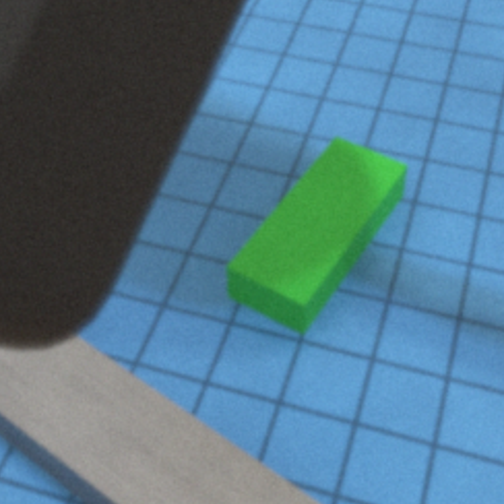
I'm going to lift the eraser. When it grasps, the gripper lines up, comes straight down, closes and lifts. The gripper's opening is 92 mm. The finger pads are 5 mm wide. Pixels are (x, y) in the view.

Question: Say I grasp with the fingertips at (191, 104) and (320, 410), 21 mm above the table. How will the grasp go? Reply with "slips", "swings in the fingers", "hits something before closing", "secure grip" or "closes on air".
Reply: closes on air
